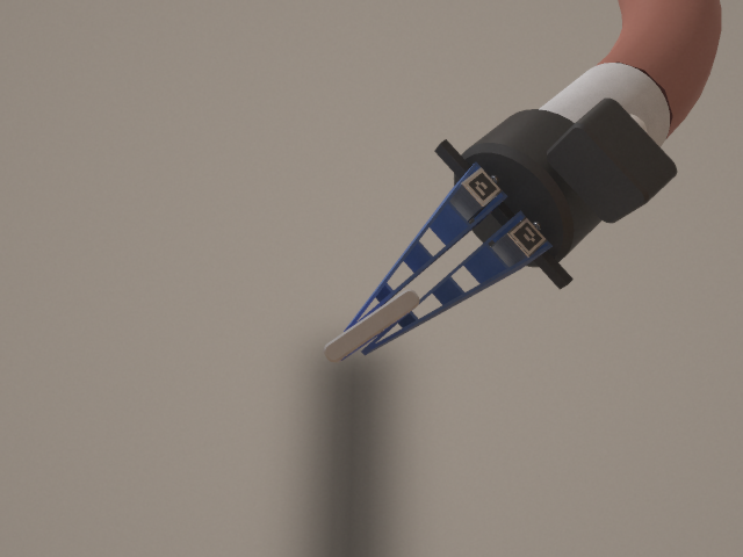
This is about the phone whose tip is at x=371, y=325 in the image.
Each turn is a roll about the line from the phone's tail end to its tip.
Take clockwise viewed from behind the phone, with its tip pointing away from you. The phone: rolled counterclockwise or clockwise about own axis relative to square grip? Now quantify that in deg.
7° counterclockwise
